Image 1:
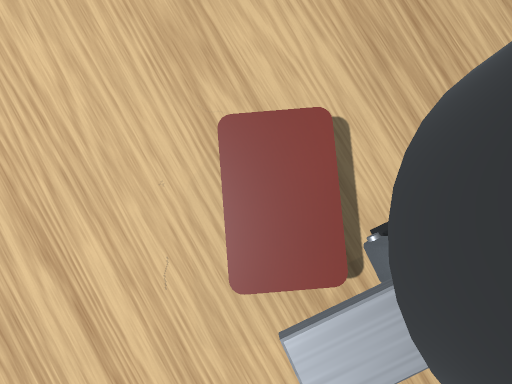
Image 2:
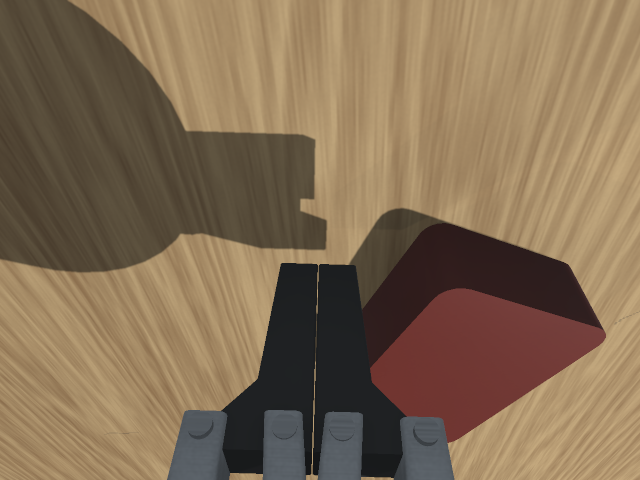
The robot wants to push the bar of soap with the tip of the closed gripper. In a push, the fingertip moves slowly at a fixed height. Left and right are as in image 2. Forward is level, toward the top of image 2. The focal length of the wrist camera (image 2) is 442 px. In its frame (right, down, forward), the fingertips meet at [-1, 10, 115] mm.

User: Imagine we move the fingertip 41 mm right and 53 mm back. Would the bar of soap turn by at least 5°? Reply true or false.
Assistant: true

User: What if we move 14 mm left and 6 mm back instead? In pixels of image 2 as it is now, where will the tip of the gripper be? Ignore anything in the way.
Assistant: [266, 294]

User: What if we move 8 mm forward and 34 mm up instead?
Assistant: [313, 385]

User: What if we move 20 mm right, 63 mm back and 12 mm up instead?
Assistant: [376, 431]
